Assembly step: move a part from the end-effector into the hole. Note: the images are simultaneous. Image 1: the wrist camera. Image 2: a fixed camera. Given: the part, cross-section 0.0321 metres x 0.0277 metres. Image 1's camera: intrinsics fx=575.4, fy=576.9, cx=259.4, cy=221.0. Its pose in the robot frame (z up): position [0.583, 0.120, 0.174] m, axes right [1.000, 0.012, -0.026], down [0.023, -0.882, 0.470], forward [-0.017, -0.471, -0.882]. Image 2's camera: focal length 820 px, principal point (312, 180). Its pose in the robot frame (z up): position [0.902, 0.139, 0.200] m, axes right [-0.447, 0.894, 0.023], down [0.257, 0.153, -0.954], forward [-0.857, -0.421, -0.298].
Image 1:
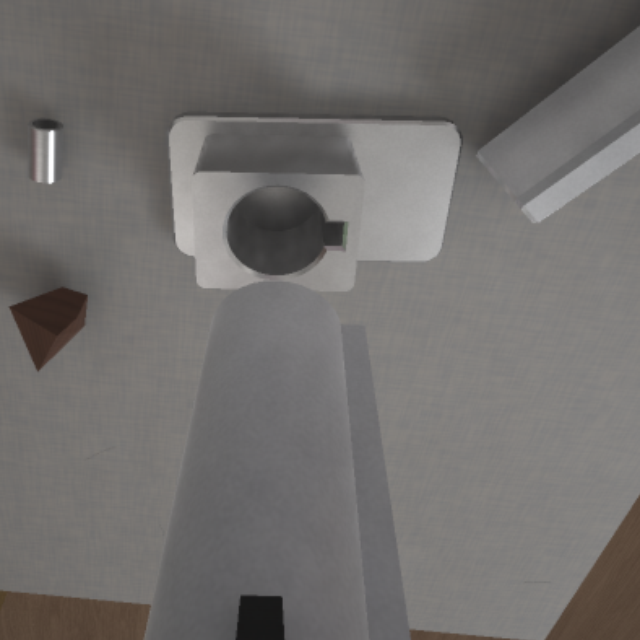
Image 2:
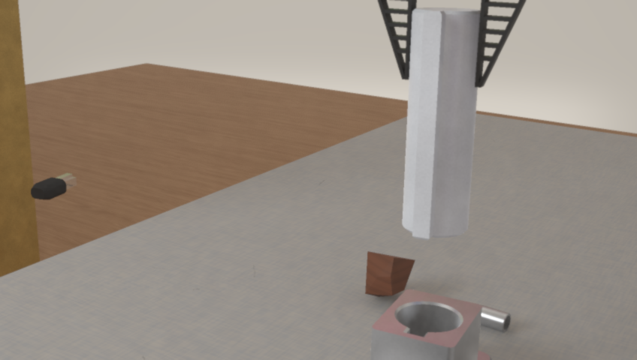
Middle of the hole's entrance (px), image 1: (276, 234)
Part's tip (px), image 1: (276, 330)
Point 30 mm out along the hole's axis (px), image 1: (276, 298)
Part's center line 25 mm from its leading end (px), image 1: (270, 424)
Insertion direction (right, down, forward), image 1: [0.03, -0.47, 0.88]
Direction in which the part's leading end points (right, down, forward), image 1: [0.06, -0.49, 0.87]
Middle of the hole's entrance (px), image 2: (428, 316)
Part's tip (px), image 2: (434, 228)
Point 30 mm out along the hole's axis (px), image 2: (433, 253)
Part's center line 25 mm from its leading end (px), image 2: (438, 171)
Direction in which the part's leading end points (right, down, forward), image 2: [-0.02, 0.97, 0.26]
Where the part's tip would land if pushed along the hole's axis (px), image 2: (428, 316)
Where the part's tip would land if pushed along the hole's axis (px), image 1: (276, 235)
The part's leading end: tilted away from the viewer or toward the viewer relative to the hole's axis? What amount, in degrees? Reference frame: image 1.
1° toward
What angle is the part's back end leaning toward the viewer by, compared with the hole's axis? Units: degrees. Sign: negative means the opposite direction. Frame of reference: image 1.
-1
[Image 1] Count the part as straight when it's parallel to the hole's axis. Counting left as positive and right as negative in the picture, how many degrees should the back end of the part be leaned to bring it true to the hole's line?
-2°
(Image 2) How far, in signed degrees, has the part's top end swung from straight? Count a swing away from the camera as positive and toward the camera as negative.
+2°
